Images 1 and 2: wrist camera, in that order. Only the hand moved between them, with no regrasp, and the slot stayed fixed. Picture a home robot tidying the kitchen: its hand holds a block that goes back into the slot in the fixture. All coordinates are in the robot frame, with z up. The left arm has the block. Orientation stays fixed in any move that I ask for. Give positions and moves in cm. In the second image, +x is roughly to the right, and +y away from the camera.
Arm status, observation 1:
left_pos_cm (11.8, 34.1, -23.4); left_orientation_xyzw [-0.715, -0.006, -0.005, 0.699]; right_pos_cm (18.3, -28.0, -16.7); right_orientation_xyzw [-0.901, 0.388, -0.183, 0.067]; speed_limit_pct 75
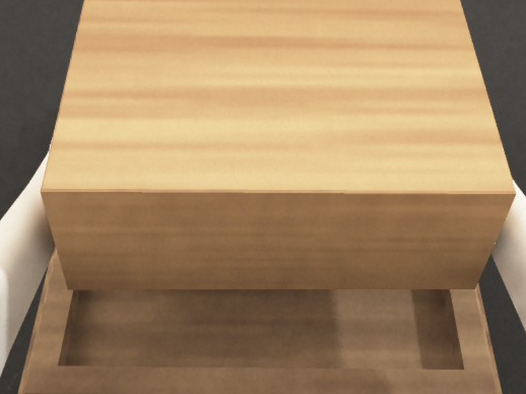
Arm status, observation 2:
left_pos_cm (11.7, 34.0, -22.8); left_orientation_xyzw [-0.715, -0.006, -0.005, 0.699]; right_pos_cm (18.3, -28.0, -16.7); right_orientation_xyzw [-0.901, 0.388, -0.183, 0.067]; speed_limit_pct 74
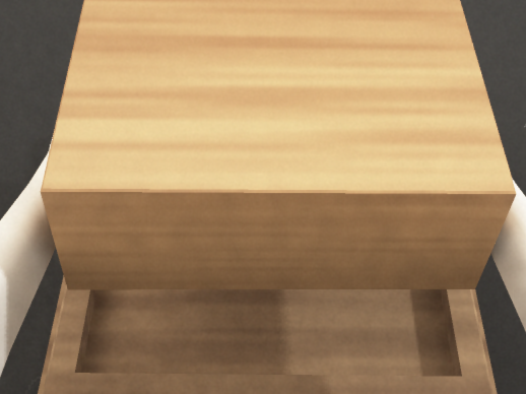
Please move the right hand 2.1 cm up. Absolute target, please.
(18.3, -28.0, -14.6)
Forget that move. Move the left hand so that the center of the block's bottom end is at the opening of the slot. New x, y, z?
(11.7, 33.7, -24.5)
